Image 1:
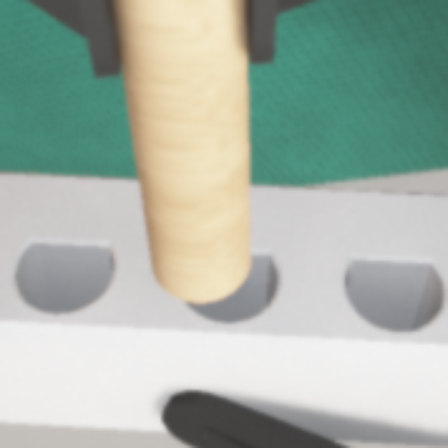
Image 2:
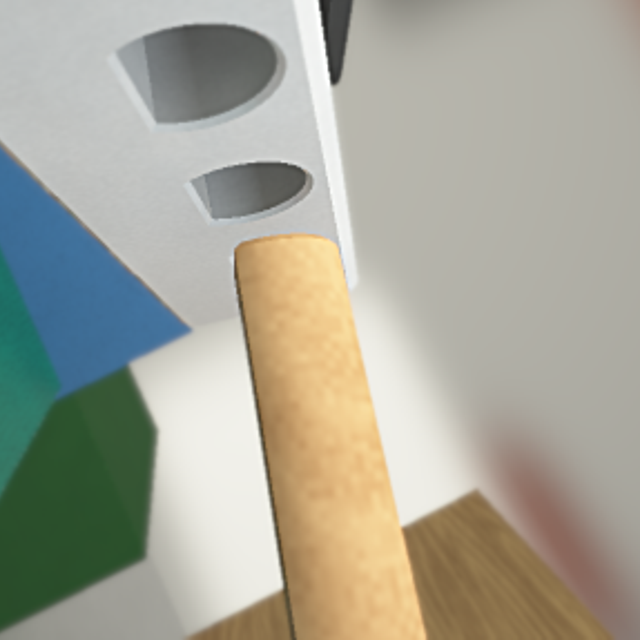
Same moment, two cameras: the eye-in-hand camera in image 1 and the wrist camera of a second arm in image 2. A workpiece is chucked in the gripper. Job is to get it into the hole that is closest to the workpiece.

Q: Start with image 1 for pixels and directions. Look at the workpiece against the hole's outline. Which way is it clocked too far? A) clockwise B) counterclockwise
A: A

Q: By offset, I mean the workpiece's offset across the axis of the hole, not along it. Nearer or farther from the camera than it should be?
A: nearer

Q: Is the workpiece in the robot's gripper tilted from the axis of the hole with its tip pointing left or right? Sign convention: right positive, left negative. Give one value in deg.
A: 2

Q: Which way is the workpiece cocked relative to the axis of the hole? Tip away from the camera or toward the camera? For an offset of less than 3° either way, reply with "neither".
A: neither

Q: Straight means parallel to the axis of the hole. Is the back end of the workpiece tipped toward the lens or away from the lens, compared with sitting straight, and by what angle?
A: Away from the lens, 2°

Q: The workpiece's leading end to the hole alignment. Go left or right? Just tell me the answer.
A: Right

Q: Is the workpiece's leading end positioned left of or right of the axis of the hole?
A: Left

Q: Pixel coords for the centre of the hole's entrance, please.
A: (228, 275)

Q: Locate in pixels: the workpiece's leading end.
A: (201, 261)

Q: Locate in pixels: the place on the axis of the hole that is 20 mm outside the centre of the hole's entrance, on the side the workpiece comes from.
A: (229, 199)

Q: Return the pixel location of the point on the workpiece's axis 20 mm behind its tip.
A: (194, 176)

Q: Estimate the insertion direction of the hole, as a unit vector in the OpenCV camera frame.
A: [-0.01, 0.72, 0.69]

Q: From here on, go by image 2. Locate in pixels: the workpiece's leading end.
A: (270, 253)

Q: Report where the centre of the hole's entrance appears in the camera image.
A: (240, 196)

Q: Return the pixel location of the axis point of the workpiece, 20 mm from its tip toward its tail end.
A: (304, 439)

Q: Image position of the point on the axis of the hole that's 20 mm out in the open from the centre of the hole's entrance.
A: (276, 373)

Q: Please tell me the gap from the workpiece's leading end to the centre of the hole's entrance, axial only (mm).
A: 6.1 mm

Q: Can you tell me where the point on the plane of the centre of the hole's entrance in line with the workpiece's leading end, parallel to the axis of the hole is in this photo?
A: (260, 205)

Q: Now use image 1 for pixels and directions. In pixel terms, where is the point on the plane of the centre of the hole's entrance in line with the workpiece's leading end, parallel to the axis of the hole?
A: (201, 283)

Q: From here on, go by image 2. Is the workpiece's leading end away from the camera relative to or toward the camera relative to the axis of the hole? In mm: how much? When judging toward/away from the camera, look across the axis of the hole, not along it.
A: Away, 4.1 mm

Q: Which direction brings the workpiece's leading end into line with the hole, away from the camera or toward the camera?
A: Toward

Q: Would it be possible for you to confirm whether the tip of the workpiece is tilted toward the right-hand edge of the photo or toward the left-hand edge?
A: It is tilted toward the right-hand edge.

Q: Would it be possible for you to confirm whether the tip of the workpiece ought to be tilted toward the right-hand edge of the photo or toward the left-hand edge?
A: It ought to be tilted toward the left-hand edge.
